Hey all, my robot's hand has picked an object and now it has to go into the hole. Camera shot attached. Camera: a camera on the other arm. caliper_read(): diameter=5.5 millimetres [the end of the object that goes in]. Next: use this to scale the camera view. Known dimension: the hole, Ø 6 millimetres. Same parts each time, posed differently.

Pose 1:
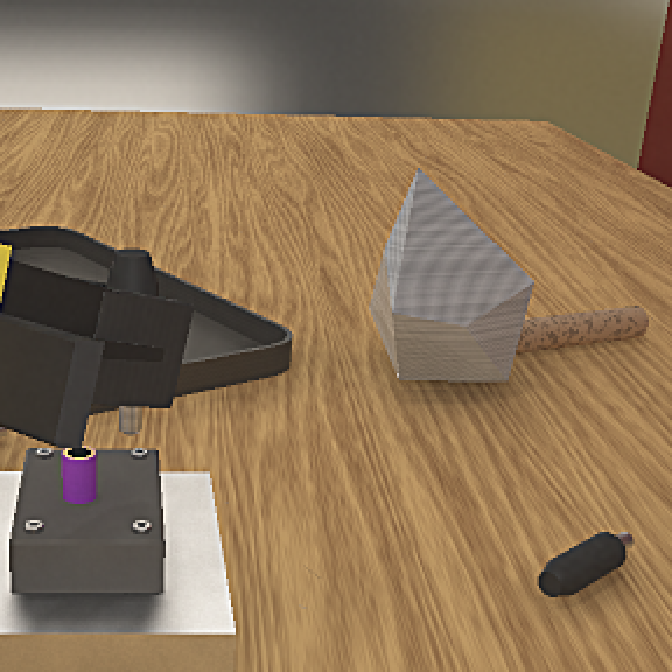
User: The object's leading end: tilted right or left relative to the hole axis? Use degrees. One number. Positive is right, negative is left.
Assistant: -0.2
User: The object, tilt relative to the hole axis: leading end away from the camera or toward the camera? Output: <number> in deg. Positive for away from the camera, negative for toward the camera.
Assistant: 0.2
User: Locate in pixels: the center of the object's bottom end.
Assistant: (130, 431)
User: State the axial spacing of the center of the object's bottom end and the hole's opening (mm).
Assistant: 10.6 mm

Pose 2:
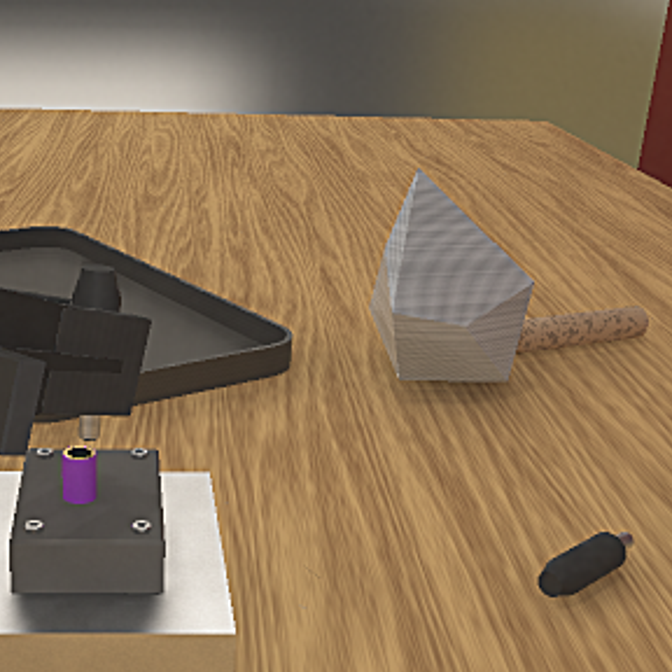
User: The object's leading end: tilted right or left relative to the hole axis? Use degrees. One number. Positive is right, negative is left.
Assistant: -3.1
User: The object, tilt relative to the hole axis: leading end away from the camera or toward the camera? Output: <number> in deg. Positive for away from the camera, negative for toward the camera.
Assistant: -3.5
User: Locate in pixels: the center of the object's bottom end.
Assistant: (89, 438)
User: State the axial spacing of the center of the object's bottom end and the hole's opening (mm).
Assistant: 2.6 mm
